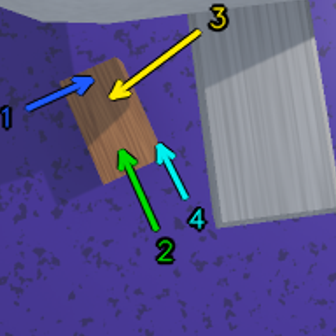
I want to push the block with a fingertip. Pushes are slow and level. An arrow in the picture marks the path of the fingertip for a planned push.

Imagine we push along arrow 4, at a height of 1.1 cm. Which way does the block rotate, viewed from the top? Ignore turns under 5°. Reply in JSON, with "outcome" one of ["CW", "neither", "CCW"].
{"outcome": "CCW"}
